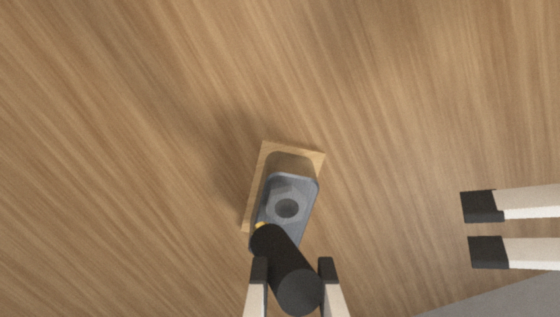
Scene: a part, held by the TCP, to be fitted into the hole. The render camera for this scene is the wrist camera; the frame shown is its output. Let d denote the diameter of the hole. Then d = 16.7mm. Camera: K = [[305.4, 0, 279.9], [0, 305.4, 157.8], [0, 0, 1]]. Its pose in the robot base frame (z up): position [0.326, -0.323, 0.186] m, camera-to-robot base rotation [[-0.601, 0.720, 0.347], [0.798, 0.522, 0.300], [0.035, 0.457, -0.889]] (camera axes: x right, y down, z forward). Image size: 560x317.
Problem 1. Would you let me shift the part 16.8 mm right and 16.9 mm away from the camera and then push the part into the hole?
No. That move goes the wrong way. Tilt the part's rear end 12° left and 25° away from the camera, pivoting on its tip. Shift the part 16.8 mm right and 16.9 mm towards the camera. Then guide it straight in.
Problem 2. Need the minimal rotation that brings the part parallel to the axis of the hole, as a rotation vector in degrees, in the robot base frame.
[-5, 27, 0]
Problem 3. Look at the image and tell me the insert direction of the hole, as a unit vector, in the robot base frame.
[0.00, 0.00, -1.00]
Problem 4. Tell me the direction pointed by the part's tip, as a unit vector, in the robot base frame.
[0.45, 0.09, -0.89]
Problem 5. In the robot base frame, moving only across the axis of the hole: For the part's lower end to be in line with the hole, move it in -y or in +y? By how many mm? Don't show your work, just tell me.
2.9 mm +y
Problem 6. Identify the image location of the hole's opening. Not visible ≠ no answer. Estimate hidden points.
[286, 208]
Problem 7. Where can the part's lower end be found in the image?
[262, 232]
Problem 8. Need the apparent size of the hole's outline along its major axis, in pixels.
25
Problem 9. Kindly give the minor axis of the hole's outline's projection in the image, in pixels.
20
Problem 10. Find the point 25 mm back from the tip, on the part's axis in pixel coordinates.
[269, 243]
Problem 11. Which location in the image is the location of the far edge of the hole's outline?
[286, 218]
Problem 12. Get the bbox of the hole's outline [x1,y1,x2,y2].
[274, 198, 298, 218]
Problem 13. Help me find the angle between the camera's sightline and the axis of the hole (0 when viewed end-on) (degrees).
37
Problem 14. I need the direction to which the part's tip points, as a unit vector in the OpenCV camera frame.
[-0.23, -0.04, 0.97]
